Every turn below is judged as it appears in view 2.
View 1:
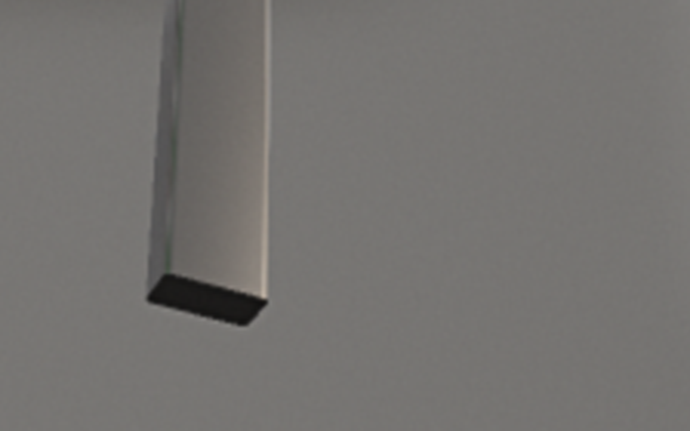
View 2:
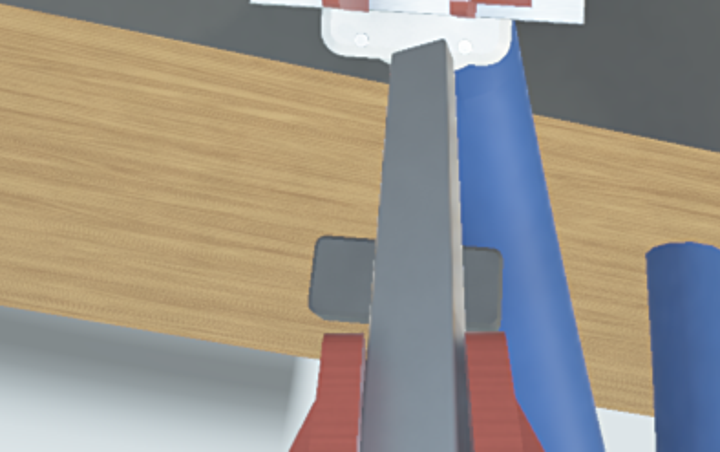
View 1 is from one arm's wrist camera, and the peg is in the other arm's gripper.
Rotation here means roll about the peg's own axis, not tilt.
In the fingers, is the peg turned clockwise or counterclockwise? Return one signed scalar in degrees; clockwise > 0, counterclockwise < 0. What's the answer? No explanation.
-18

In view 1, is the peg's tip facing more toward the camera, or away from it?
Toward
